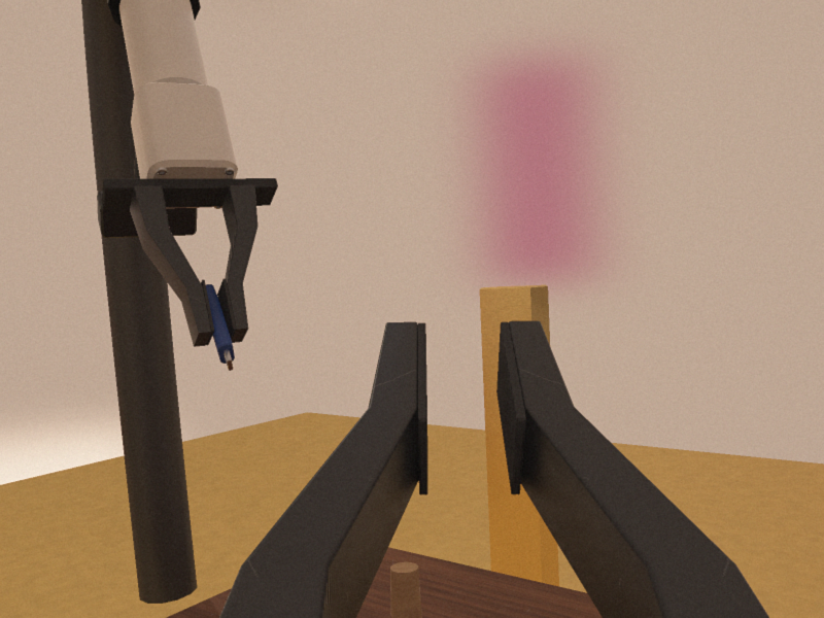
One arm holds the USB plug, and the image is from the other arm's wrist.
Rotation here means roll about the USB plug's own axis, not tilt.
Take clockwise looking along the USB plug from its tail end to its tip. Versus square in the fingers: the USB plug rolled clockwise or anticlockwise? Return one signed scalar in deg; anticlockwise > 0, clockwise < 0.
-13
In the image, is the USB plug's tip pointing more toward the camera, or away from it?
Toward
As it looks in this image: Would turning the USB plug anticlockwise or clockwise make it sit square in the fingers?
Clockwise
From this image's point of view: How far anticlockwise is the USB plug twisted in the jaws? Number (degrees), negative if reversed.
+13
